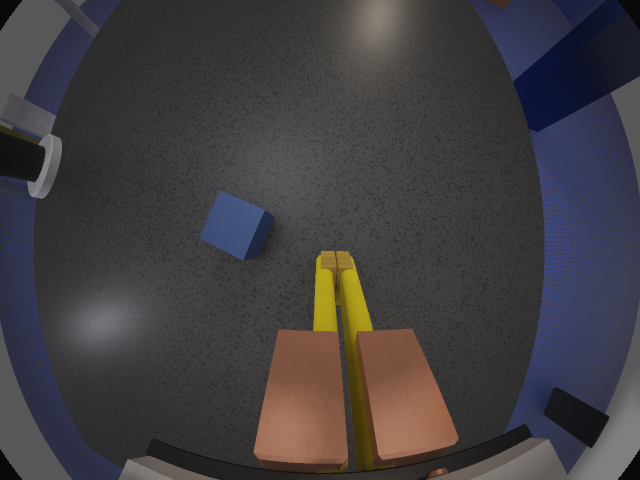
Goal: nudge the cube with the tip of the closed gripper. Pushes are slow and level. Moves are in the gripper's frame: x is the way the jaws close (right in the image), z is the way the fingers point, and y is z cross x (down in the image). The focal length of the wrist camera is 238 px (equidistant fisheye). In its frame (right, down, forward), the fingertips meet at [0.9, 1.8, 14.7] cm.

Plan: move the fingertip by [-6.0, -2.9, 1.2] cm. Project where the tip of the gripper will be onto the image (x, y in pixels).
[242, 217]

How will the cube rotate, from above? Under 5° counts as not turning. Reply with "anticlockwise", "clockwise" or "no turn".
anticlockwise
